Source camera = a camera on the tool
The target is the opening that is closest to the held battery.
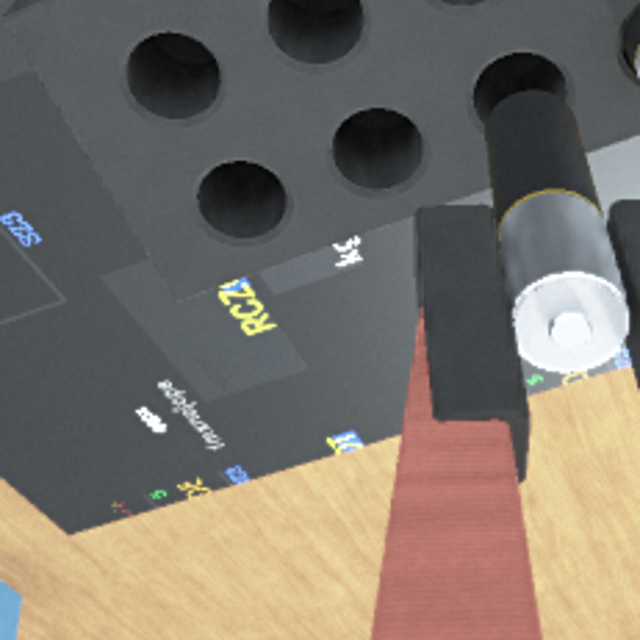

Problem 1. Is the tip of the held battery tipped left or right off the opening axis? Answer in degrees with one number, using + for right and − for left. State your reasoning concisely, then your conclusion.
Tip at (530, 130)
50 mm back along its center line: (569, 325)
If it were straight, that would be at (583, 325)
The difference has a component of 13.7 px left
At about 8.67 px/mm, that's 13.7 / 8.67 = 1.6 mm
Its rear end leans asin(1.6 / 50) = 2° that way, so its tip points right
Final answer: 2
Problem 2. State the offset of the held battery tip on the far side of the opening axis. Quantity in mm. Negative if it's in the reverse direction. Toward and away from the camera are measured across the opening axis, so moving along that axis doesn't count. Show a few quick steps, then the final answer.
Tip at (530, 130), opening at (520, 98)
Gap along the axis ≈ 13.5 mm
Pushed straight in, it lands at (520, 93)
Its miss has a component of 4.8 px to the near side
Scale that way ≈ 5.42 px/mm
Offset = 4.8 / 5.42 = 0.9 mm
Final answer: -0.9
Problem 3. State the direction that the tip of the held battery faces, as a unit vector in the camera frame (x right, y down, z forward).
[0.04, -0.47, 0.88]
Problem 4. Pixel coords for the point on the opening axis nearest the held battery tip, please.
(530, 136)
